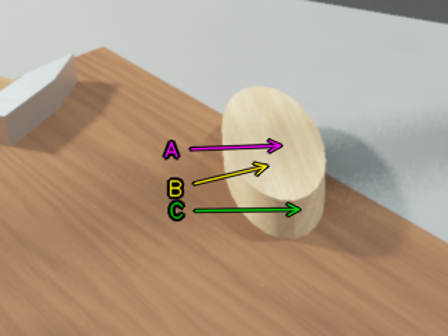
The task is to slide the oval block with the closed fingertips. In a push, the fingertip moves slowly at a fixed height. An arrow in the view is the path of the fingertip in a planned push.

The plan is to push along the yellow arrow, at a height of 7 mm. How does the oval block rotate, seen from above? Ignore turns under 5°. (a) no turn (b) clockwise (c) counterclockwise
a
